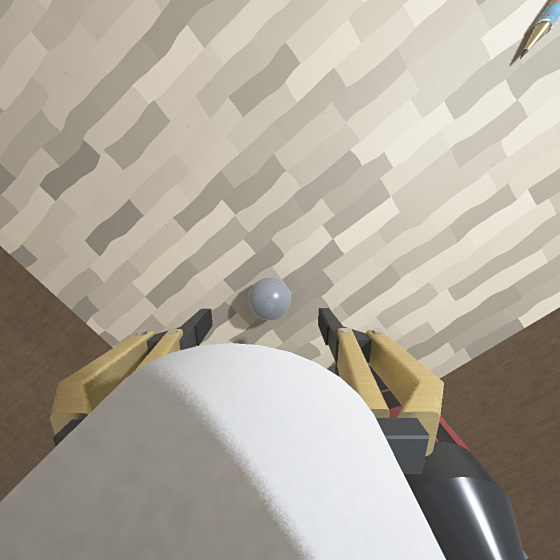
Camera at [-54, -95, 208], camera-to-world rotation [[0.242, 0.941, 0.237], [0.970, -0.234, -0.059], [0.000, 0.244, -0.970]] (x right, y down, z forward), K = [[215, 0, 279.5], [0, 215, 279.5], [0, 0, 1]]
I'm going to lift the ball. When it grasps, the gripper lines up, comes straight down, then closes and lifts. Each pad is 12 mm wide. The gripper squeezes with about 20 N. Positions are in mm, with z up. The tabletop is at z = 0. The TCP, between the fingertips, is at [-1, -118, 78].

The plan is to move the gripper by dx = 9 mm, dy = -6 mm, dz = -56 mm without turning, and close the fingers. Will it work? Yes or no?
Yes

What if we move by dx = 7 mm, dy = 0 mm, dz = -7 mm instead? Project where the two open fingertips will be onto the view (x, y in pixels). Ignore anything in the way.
[218, 321] and [318, 321]

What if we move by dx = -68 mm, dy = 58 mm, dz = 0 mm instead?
[273, 185] and [396, 184]

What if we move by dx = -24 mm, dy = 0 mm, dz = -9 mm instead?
[204, 279] and [308, 279]

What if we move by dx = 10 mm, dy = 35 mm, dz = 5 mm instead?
[268, 321] and [377, 321]
